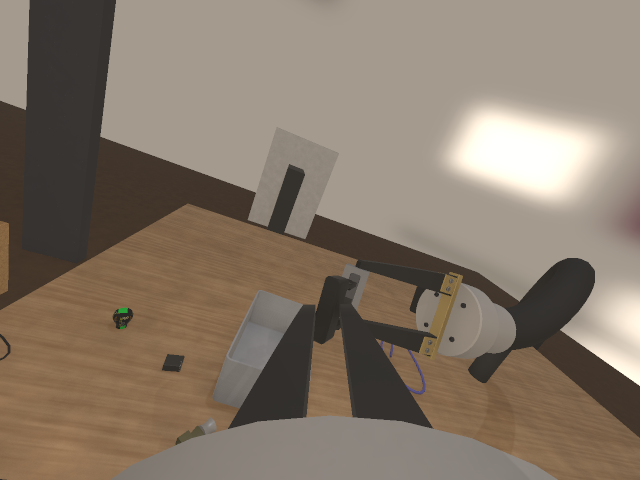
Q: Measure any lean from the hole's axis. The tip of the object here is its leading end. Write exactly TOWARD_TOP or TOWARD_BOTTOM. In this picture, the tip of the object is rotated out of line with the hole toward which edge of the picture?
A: TOWARD_BOTTOM
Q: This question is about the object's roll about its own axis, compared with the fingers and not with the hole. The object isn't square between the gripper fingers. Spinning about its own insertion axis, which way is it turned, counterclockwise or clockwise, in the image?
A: clockwise
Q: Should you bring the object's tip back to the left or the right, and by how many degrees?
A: The left, 16°
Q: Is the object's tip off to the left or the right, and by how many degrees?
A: The right, 16°
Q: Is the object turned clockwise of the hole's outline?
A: No.
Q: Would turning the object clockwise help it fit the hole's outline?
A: Yes.
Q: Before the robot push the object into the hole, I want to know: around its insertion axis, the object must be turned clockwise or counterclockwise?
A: Clockwise
